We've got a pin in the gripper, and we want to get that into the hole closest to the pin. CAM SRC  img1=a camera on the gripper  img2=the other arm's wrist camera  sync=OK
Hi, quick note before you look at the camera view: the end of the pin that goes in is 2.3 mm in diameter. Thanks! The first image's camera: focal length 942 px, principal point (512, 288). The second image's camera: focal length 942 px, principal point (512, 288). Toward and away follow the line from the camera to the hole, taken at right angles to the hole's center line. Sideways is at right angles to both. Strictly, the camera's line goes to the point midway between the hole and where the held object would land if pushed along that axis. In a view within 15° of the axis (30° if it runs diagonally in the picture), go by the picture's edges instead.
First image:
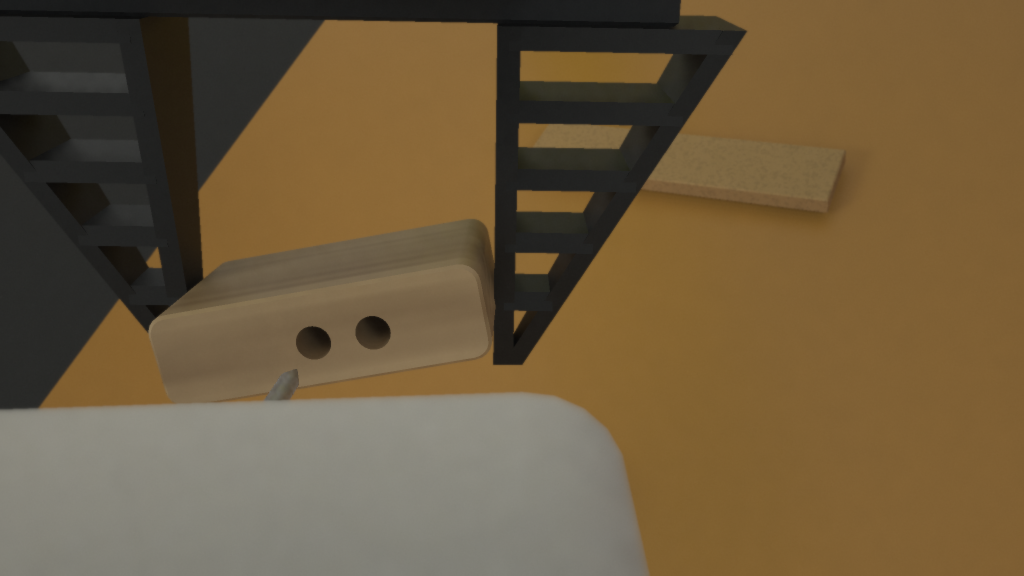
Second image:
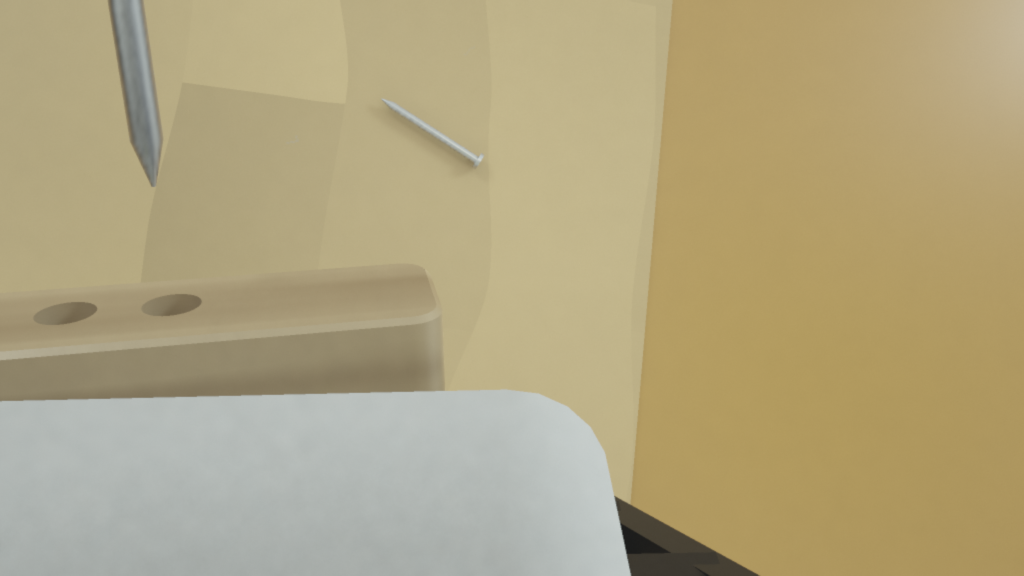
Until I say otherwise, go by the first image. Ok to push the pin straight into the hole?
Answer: Yes. It's lined up and straight, so guide it straight in.
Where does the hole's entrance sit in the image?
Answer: (313, 343)
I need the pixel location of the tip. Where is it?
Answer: (296, 370)
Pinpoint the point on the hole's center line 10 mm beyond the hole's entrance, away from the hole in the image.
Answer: (294, 372)
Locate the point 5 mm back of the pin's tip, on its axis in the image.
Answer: (285, 386)
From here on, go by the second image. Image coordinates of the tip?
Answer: (153, 186)
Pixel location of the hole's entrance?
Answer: (171, 304)
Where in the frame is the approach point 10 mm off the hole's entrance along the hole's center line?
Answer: (152, 176)
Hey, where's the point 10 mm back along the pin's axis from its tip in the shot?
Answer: (132, 44)
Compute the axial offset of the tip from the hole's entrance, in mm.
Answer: 9.3
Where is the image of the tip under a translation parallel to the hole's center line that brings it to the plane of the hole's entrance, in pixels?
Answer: (171, 304)
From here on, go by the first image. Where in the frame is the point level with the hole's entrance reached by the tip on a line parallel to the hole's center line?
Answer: (313, 343)
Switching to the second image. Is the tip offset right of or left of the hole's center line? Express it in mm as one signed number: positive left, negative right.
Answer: 0.0
